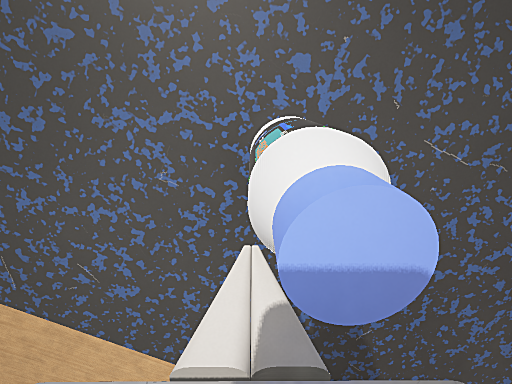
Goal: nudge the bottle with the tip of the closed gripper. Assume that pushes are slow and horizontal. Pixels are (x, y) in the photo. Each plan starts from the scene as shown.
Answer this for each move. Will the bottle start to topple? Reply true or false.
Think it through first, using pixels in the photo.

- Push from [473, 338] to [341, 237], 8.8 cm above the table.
Center of mass: [303, 179]
The push is 8.8 cm up, and the edge of the base is 2.0 cm past the center of mass.
Tipping takes table friction over about 0.2, and most tables have more.
Answer: true

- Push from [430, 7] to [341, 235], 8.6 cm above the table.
Center of mass: [303, 179]
The push is 8.6 cm up, and the edge of the base is 2.0 cm past the center of mass.
Tipping takes table friction over about 0.2, and most tables have more.
Answer: true
